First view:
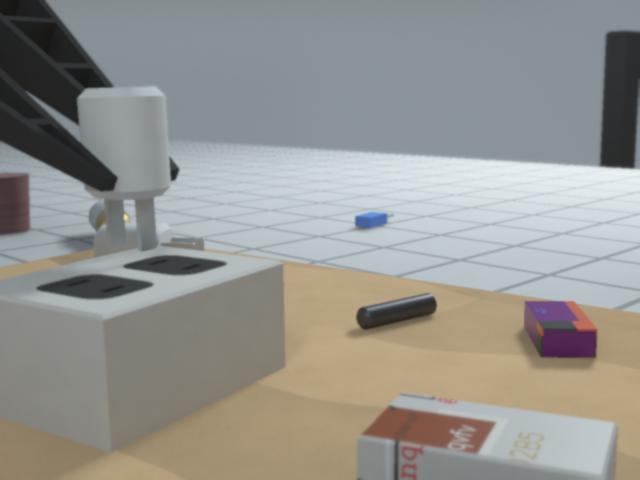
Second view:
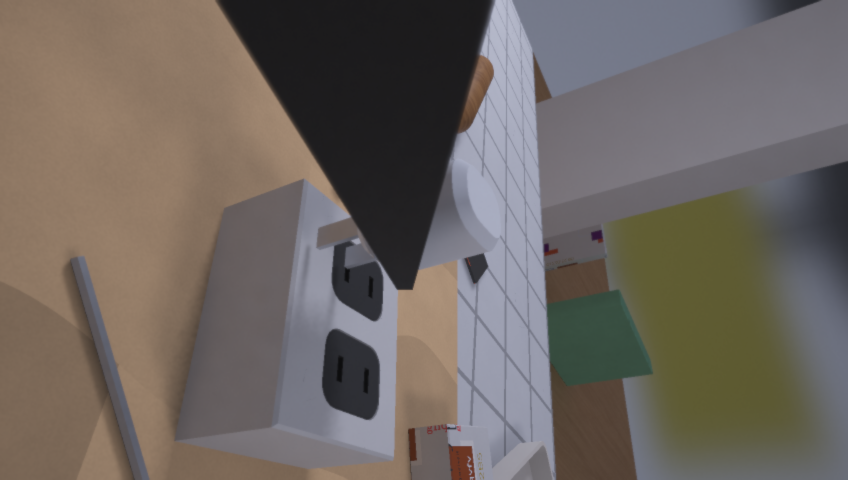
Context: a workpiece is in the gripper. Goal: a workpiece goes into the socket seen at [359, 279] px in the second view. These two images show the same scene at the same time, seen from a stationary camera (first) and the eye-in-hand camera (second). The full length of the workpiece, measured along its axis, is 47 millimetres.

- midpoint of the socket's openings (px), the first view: (175, 264)
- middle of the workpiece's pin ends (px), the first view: (132, 248)
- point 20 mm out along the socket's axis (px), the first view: (171, 195)
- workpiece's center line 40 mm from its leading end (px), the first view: (122, 112)
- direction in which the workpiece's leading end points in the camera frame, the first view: [0.03, 0.98, 0.17]
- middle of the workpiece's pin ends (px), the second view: (332, 249)
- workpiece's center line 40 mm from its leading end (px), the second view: (459, 210)
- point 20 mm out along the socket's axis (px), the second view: (416, 264)
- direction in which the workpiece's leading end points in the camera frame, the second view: [-0.87, 0.25, 0.43]
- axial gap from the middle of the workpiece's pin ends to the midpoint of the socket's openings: 2.9 mm
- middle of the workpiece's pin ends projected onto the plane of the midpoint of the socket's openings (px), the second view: (324, 251)
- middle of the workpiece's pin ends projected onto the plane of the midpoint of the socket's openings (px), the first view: (132, 257)

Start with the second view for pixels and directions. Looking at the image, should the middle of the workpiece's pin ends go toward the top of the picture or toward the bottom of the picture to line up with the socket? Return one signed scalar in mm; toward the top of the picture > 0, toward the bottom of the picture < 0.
-10.7

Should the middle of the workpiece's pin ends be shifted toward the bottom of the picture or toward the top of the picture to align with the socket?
down

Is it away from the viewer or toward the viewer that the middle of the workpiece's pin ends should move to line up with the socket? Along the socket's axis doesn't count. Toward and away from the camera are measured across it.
away

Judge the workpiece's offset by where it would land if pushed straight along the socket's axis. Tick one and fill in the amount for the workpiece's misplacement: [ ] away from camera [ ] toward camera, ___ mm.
Toward camera, 14.3 mm

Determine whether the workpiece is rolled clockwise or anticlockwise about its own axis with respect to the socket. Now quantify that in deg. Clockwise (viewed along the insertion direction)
0.0 degrees

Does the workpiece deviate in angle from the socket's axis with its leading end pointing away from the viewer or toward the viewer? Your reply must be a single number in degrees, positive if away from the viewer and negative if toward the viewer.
1.0
